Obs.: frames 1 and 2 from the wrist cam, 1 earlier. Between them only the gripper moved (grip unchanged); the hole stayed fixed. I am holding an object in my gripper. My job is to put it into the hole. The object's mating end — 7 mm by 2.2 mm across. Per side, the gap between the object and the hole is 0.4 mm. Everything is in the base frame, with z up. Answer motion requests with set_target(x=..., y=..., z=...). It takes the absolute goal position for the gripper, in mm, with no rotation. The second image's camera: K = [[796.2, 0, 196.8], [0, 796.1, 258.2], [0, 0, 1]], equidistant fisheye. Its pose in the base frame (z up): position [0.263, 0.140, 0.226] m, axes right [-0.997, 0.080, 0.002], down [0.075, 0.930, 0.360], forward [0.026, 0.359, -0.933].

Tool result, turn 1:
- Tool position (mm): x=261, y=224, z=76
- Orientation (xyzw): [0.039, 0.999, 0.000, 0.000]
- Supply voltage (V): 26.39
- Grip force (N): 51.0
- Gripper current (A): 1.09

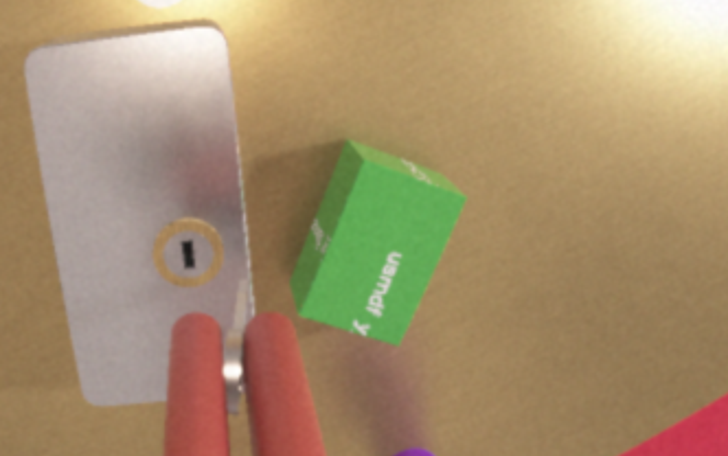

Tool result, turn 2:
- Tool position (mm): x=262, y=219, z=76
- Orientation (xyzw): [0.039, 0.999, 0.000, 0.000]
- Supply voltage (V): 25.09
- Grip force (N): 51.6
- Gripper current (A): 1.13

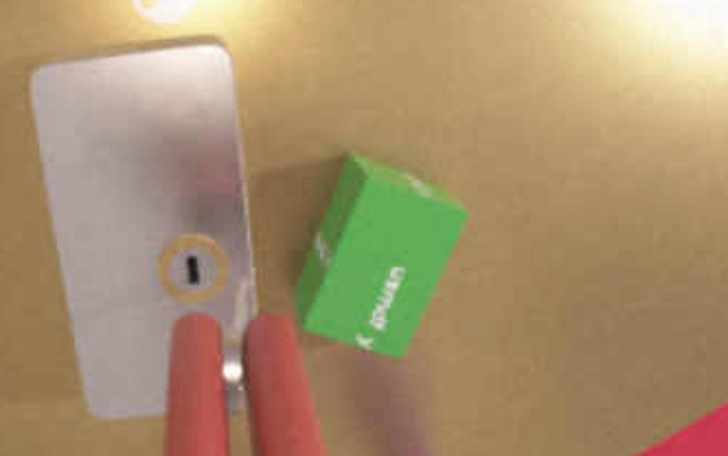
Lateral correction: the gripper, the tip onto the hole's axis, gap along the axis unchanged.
set_target(x=275, y=219, z=76)
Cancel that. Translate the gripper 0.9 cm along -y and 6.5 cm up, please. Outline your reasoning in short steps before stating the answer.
Now at x=262, y=219, z=76
Move by x=0, y=-9, z=65
x: 262 + 0 = 262
y: 219 - 9 = 210
z: 76 + 65 = 141
Answer: set_target(x=262, y=210, z=141)
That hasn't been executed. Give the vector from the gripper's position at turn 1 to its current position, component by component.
x=1, y=-5, z=0
